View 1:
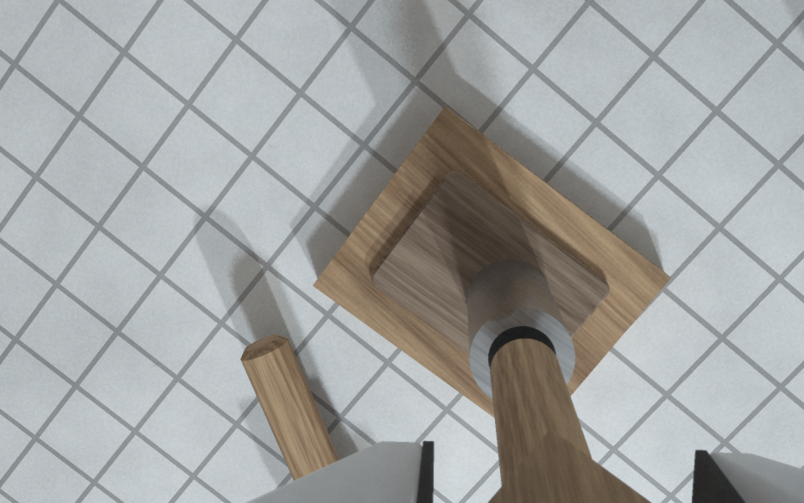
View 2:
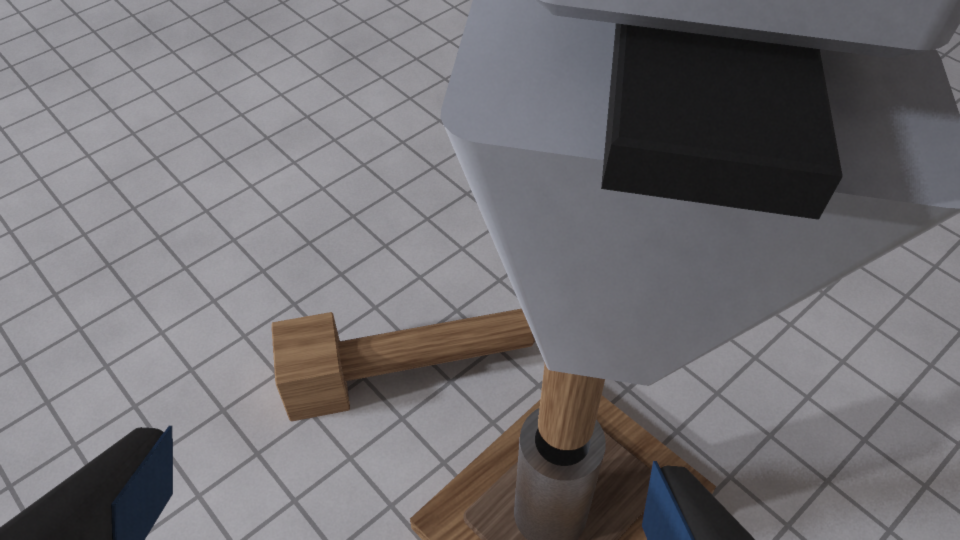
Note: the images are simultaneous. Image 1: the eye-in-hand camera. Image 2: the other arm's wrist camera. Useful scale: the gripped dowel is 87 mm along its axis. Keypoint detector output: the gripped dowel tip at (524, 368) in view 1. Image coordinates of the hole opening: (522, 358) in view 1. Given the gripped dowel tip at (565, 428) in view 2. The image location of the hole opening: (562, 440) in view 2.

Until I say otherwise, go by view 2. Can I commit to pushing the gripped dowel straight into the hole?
Yes. It's lined up and straight, so guide it straight in.
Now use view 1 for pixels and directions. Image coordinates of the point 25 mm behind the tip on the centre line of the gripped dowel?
(535, 419)
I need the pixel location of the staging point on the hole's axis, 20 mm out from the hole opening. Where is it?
(530, 395)
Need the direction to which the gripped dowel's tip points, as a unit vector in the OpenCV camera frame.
[0.07, -0.20, 0.98]
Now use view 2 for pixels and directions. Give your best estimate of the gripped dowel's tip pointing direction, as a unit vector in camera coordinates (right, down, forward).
[0.01, 0.63, 0.78]
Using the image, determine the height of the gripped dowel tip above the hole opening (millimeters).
6.2
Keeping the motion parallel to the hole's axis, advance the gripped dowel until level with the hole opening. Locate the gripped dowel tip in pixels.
(563, 440)
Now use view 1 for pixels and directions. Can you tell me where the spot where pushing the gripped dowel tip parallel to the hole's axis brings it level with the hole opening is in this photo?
(521, 358)
